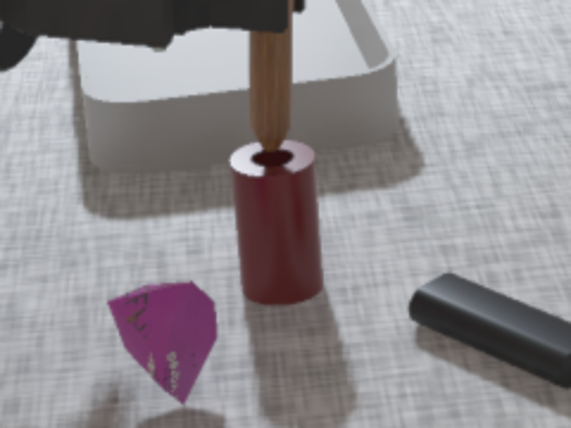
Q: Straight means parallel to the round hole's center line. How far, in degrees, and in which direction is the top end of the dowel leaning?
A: 4° to the right

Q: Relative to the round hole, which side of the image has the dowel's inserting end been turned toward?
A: Left
